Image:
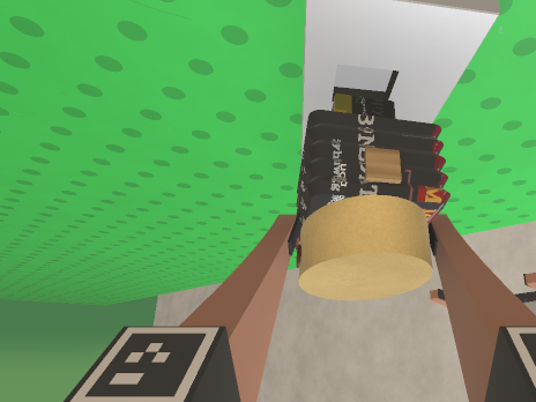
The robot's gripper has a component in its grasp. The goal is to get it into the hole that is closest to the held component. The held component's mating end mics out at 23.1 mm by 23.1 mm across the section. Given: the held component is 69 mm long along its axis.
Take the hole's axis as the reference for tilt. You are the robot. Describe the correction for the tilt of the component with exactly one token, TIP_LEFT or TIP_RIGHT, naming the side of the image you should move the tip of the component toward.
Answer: TIP_RIGHT
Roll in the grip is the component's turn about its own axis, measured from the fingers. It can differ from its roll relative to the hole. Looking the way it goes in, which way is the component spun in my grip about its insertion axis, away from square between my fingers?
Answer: Clockwise
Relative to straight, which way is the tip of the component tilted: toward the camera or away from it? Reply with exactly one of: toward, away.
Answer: away
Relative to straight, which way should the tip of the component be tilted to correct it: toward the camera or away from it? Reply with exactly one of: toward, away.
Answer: toward
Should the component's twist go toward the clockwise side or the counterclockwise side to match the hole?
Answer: counterclockwise
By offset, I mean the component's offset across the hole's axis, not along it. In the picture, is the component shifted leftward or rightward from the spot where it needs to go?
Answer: It's shifted leftward.
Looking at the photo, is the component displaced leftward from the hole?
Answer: Yes
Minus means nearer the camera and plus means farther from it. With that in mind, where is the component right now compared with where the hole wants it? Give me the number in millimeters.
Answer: +5.3 mm
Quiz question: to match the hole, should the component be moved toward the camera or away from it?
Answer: Toward it
